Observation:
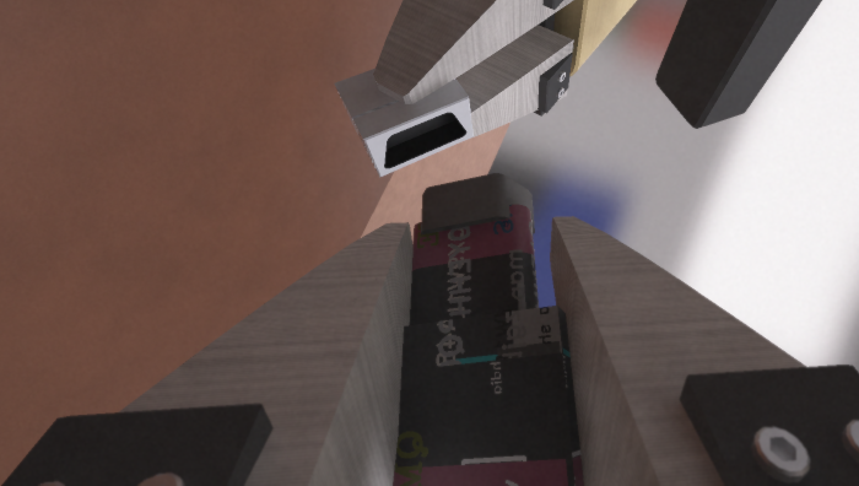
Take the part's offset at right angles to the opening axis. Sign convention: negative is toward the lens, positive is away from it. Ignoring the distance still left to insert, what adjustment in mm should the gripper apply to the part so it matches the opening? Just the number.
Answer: 13
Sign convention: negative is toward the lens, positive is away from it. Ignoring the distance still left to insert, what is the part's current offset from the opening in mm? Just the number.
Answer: -13
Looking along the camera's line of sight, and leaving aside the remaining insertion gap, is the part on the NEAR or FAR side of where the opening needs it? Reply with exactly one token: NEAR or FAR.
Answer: NEAR
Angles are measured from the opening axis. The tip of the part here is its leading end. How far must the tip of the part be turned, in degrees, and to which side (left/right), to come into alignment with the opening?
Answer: 27.3 degrees, left
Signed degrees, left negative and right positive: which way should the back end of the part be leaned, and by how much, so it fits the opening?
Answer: +27.3°
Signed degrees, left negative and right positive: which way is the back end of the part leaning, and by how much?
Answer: -27.3°
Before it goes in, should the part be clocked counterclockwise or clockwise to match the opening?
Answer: clockwise
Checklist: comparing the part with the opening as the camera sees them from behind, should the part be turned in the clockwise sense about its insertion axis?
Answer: Yes
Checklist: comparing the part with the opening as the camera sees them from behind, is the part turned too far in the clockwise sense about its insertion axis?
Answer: No
